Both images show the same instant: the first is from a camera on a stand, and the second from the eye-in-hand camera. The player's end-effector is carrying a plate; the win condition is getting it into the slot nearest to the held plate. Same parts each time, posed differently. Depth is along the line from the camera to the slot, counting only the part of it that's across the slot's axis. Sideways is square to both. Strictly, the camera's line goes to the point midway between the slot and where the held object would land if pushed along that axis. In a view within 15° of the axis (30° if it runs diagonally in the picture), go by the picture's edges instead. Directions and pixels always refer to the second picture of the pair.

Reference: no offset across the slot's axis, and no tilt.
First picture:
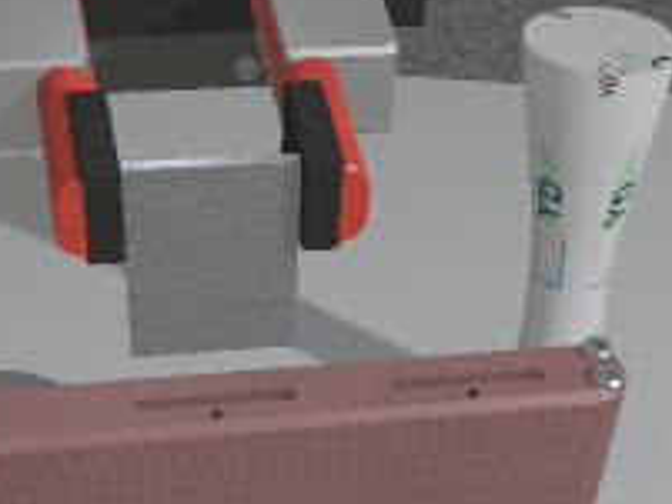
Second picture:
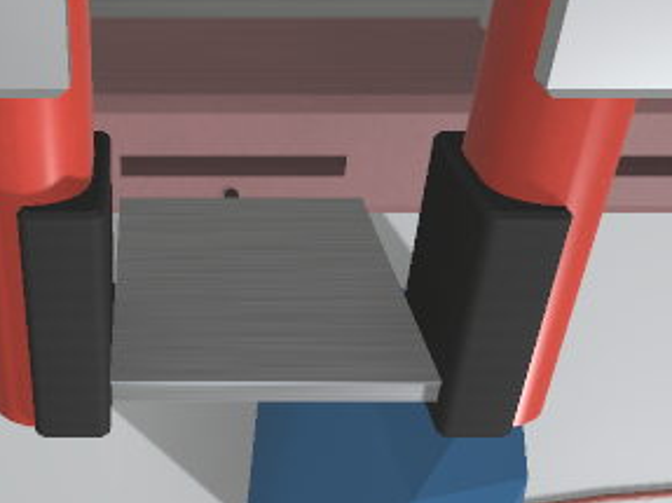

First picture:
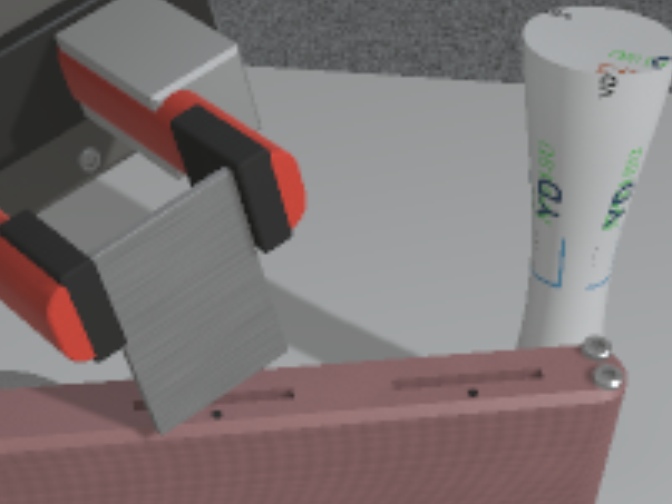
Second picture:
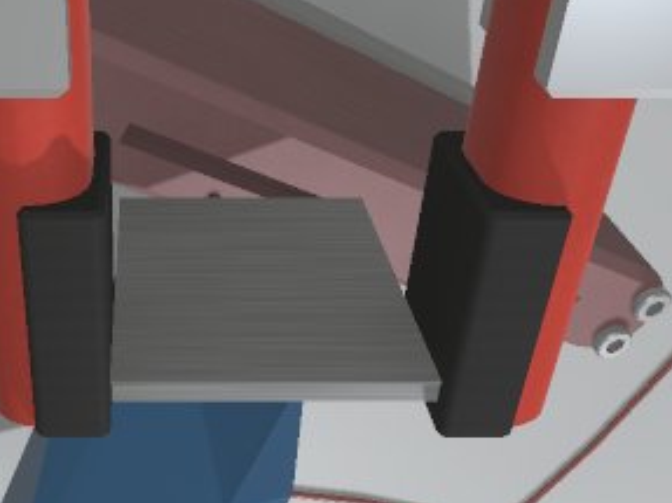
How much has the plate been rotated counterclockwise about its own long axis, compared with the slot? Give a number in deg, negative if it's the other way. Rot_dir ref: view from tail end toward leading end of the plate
27
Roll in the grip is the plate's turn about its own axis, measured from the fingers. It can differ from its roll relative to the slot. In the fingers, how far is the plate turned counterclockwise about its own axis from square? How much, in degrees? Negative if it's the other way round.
0
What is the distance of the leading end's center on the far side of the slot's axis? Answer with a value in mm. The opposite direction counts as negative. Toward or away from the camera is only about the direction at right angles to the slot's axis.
2

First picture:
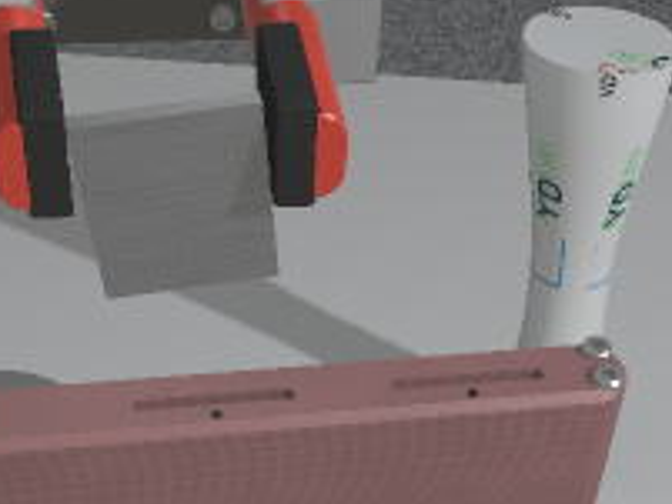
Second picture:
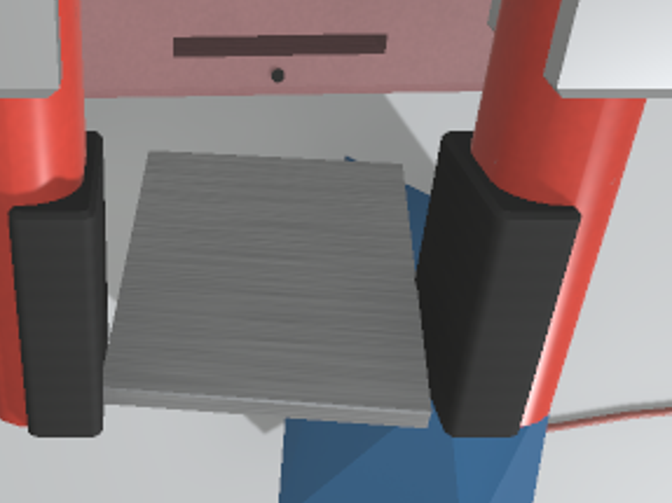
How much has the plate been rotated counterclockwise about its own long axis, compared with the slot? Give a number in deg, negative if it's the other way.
-1
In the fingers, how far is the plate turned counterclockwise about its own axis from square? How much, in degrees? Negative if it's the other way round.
1
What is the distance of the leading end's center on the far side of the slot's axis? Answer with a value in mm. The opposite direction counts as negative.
3
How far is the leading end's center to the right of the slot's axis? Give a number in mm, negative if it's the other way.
-6

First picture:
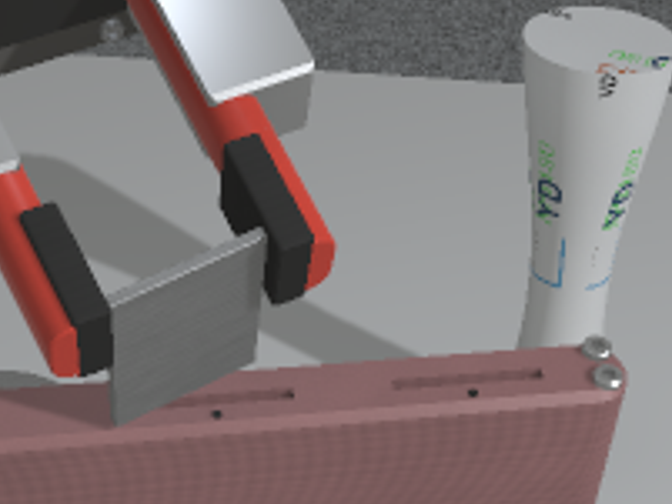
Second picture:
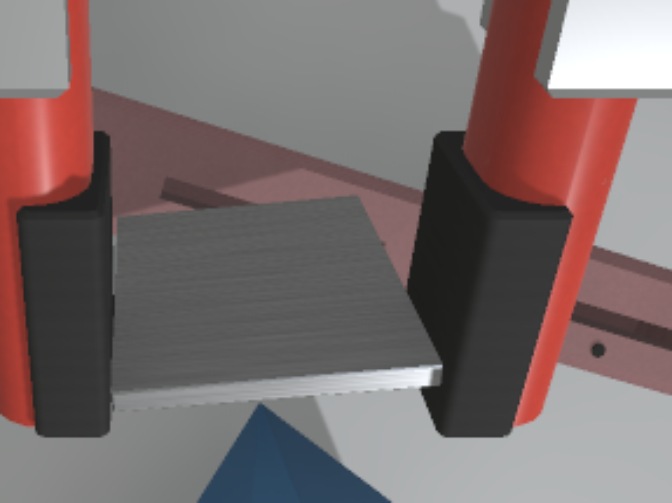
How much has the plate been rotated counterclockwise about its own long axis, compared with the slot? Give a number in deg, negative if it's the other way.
23
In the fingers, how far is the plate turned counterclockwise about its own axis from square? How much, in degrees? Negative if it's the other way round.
5
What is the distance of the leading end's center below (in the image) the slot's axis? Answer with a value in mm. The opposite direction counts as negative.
-1
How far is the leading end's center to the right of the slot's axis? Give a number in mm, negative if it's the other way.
-6

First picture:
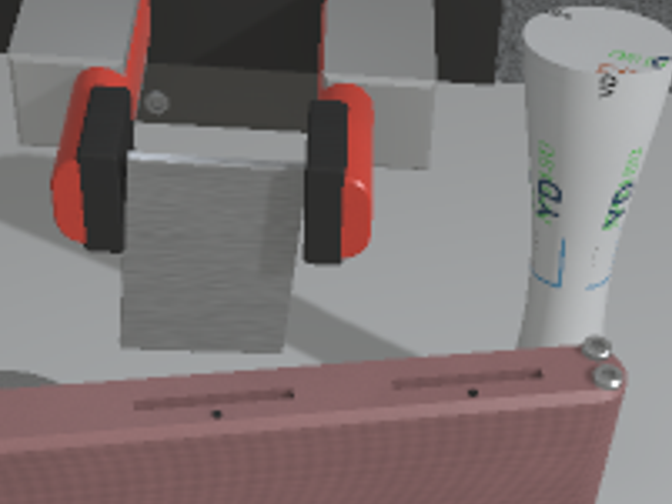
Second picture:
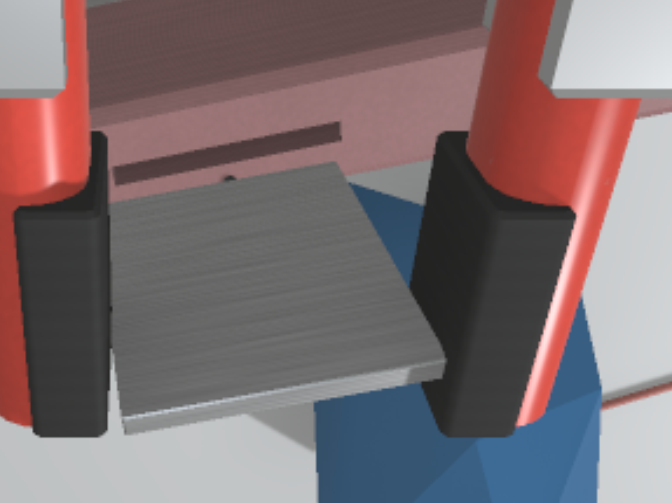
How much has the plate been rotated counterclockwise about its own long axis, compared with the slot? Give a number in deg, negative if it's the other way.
-3
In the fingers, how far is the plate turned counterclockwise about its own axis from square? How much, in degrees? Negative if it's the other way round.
8
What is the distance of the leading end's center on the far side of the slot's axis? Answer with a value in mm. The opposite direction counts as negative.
-1
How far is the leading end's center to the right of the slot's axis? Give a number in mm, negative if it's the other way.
-2
